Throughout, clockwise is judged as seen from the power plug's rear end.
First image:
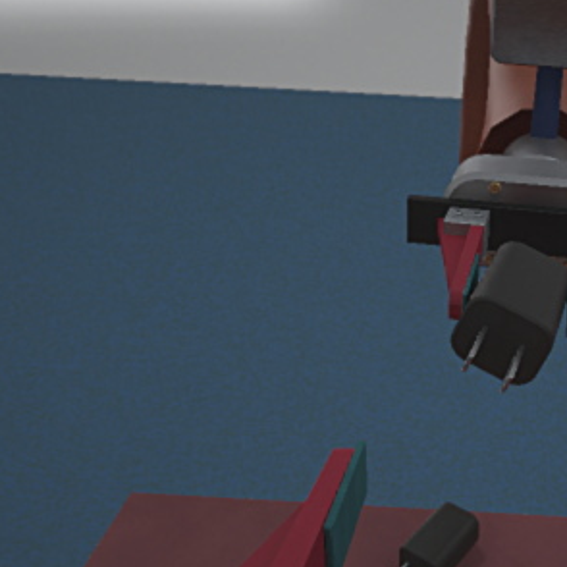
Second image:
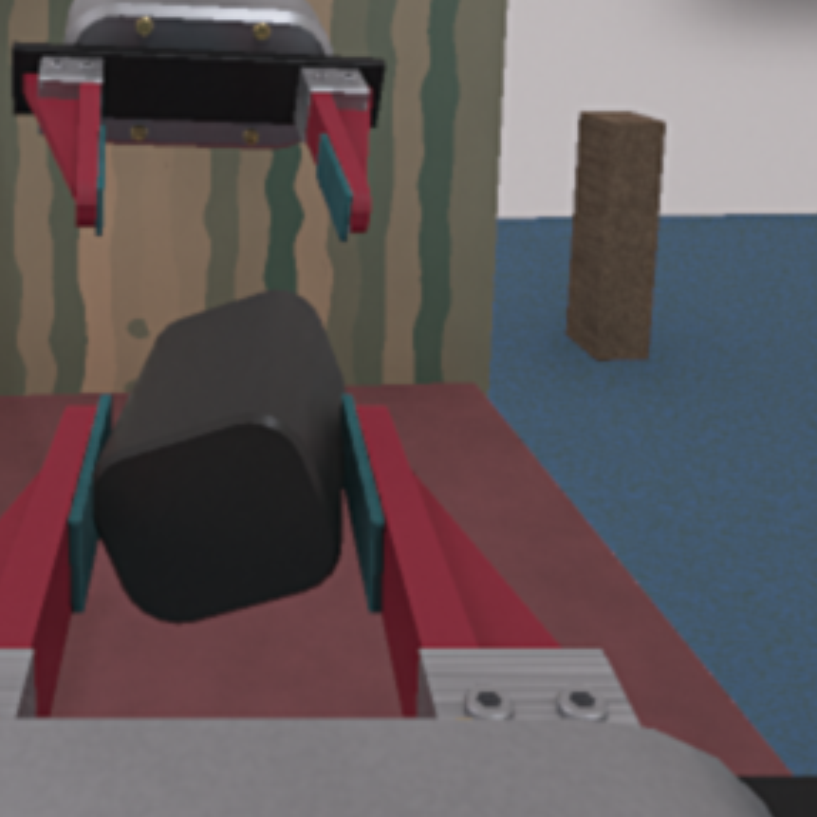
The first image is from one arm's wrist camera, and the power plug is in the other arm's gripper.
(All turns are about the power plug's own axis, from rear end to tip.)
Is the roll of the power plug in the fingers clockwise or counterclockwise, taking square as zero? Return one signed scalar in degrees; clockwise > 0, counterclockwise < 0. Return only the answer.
-21

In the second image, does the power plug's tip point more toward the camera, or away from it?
Away

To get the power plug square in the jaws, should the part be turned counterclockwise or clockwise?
Clockwise
